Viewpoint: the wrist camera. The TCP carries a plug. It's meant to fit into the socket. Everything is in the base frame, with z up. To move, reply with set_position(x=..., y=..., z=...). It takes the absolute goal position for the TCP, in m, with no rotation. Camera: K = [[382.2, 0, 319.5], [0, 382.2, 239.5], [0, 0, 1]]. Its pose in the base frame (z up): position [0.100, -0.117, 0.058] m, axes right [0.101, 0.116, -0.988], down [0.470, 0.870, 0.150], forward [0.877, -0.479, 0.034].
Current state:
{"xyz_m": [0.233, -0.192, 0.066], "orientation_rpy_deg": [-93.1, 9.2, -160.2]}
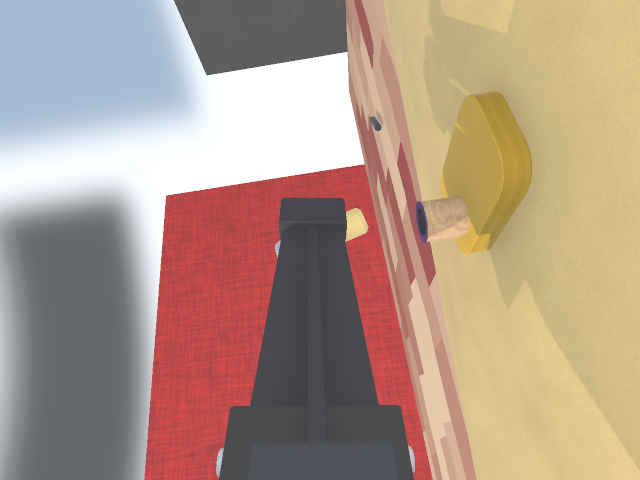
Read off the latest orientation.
[-93.1, 9.2, -160.2]
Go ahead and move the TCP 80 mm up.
set_position(x=0.233, y=-0.192, z=0.146)
